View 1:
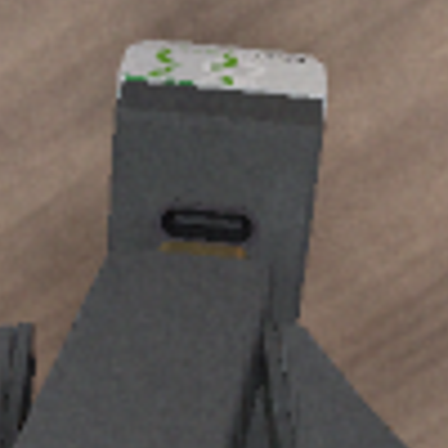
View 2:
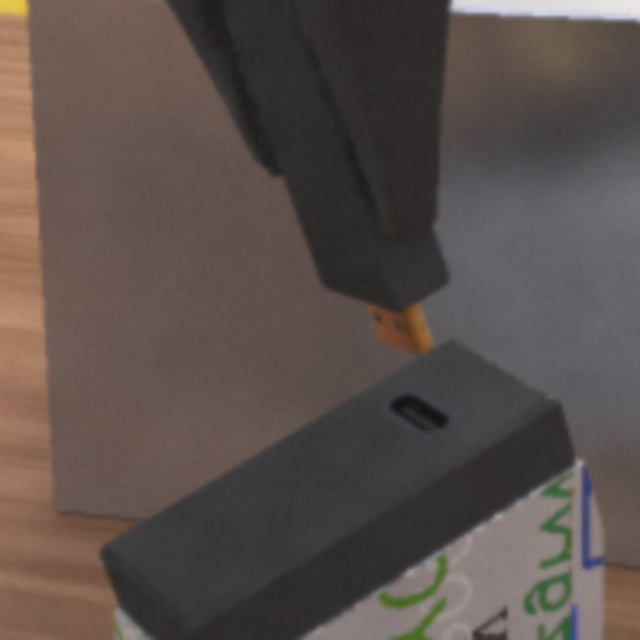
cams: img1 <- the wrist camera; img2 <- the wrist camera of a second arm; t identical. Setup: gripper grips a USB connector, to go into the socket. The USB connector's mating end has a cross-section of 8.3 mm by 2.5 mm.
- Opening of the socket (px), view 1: [207, 225]
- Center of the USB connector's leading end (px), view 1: [203, 254]
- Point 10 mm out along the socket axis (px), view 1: [201, 272]
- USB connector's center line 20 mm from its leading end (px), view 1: [164, 364]
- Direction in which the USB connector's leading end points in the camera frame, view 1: [0.19, -0.52, 0.83]
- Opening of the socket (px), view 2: [419, 413]
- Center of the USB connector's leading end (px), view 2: [407, 343]
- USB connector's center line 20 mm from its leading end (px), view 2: [347, 174]
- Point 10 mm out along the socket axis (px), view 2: [395, 334]
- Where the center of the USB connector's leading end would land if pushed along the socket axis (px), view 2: [427, 408]
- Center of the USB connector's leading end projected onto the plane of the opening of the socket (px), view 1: [207, 215]
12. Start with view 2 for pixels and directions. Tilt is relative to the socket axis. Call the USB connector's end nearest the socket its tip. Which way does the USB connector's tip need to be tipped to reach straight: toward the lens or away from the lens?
Away from the lens, by 5°.
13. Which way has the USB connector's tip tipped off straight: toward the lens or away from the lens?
Toward the lens, by 5°.
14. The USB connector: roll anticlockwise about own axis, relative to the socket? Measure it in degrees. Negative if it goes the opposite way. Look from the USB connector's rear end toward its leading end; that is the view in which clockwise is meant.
4
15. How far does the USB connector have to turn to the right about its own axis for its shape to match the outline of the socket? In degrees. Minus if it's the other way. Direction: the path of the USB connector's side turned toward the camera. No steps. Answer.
-4
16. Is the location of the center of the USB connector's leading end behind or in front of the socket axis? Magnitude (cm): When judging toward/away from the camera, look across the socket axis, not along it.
Behind, 0.04 cm
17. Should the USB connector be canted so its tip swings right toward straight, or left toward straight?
Left
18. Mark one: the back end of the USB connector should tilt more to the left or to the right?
right
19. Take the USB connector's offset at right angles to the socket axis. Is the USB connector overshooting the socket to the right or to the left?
right
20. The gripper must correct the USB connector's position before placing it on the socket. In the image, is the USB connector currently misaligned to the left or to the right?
To the right
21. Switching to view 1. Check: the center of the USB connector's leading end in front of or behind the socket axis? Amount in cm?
In front, 0.10 cm
